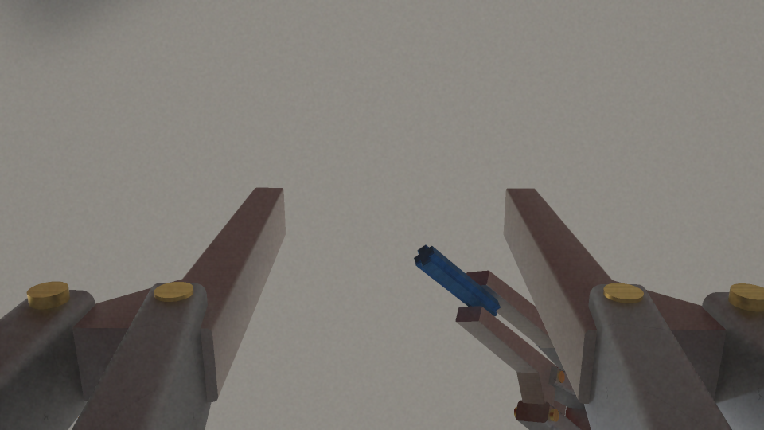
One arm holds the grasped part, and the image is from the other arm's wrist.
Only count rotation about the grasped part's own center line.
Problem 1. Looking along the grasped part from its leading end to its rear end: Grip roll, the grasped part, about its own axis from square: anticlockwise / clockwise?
anticlockwise
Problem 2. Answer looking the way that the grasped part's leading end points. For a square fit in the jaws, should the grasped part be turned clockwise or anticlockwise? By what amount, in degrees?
anticlockwise, 31 degrees
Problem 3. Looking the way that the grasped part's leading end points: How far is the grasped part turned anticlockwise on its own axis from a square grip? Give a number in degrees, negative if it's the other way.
-31
